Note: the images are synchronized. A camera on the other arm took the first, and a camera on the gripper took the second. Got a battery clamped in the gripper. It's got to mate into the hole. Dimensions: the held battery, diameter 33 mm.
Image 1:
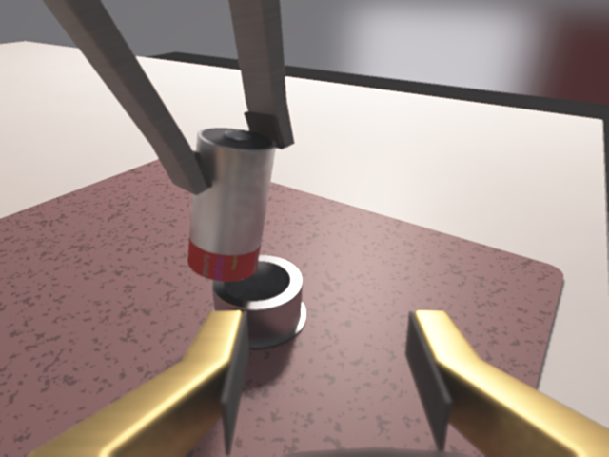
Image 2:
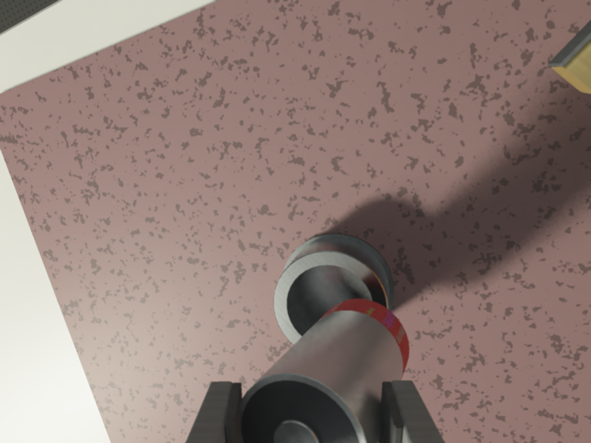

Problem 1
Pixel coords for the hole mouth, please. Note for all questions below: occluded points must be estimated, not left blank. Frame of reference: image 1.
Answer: (257, 279)

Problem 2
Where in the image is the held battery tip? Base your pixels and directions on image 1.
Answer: (223, 262)

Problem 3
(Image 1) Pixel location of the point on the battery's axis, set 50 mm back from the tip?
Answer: (234, 162)

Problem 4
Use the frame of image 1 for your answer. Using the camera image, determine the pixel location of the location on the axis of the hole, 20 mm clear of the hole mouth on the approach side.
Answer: (255, 245)

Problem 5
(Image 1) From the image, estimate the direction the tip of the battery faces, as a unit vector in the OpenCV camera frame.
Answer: [-0.18, 0.89, 0.43]

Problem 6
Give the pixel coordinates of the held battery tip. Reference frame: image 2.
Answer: (362, 343)

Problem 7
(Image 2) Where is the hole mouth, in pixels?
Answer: (329, 307)

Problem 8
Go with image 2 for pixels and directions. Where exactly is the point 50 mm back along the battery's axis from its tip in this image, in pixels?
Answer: (314, 417)

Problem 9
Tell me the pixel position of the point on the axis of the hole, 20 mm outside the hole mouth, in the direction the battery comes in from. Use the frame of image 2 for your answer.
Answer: (320, 328)

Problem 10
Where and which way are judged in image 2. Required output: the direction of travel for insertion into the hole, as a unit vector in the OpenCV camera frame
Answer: [0.22, -0.18, 0.96]

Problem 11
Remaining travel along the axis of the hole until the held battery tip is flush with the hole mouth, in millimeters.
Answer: 11.7 mm

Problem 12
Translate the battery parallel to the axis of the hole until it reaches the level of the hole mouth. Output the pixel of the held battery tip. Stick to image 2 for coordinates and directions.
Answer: (364, 330)

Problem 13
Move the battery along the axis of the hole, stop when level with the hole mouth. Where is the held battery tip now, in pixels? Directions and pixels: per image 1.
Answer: (224, 282)

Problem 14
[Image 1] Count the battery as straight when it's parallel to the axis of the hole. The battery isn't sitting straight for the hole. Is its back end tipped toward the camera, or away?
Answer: Away

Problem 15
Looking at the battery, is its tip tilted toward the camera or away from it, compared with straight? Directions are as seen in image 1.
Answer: toward

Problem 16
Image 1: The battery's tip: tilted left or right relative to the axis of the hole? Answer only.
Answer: left

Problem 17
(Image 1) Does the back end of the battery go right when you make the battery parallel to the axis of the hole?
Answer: no

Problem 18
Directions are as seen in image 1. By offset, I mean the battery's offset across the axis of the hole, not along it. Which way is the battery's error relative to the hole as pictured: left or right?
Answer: Left

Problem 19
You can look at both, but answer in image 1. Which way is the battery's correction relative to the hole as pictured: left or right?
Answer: Right

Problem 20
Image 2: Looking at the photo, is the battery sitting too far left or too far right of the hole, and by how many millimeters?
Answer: Too far right, 15.2 mm
